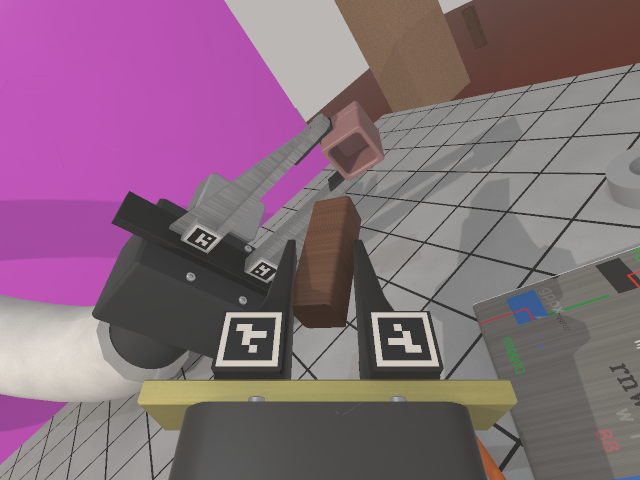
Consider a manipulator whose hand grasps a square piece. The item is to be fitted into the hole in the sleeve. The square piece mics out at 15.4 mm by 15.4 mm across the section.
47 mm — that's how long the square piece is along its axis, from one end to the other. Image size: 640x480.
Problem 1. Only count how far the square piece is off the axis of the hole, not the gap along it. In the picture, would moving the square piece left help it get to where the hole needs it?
No

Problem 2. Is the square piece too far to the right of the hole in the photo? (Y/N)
N

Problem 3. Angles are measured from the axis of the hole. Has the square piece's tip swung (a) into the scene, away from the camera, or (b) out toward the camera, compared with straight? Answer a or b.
b

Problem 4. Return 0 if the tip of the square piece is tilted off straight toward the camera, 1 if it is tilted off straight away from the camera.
0

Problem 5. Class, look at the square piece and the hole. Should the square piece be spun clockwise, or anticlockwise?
anticlockwise

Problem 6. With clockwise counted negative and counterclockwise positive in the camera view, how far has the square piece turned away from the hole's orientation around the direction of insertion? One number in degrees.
-14°

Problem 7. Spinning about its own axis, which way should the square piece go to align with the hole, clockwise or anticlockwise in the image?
It should go anticlockwise.

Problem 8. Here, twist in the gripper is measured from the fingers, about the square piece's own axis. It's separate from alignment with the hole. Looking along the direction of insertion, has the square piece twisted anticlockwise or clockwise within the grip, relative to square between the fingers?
anticlockwise

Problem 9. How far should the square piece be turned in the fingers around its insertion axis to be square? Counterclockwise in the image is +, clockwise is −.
-25°

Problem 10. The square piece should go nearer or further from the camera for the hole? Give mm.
Nearer, 6 mm.

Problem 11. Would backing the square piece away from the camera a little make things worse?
Yes

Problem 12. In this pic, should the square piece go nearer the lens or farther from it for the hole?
Nearer

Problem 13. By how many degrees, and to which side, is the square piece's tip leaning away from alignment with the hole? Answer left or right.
11 degrees, right

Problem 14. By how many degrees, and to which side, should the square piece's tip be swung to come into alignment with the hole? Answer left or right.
11 degrees, left

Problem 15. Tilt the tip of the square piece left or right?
Left
